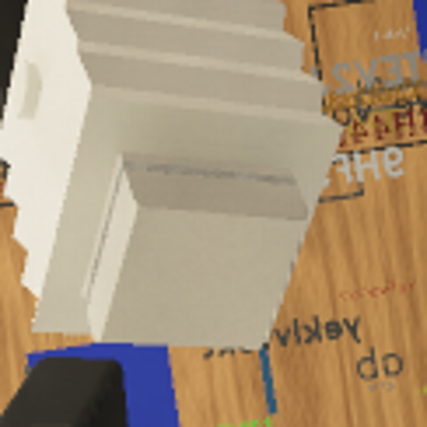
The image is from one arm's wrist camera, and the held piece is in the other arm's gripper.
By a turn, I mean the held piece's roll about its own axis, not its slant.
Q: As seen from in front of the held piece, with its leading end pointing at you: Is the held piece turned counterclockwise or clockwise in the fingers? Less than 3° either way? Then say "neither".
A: Counterclockwise
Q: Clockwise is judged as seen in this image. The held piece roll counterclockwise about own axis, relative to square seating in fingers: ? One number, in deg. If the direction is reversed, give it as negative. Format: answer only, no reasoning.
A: 19
